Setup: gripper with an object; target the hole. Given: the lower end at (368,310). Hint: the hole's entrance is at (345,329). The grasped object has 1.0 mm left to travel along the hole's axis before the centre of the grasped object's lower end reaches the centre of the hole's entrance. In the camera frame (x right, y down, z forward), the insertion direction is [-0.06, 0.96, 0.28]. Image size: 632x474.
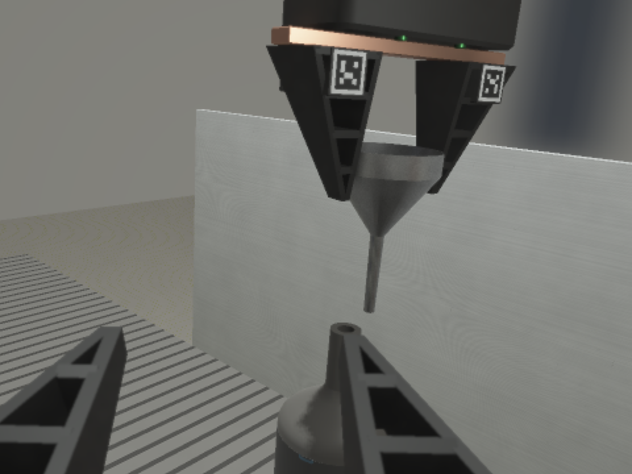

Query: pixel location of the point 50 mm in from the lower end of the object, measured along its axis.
(380,210)
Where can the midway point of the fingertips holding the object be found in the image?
(385,195)
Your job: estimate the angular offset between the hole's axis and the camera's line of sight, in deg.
65.9°
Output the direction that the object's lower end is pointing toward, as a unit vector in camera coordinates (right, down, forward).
[-0.06, 0.96, 0.28]
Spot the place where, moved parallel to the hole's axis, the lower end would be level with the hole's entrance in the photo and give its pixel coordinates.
(368,312)
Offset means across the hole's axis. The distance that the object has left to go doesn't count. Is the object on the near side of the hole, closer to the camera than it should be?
No
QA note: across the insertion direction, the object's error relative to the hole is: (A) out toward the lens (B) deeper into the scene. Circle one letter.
B
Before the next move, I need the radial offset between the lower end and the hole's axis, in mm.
24.3 mm
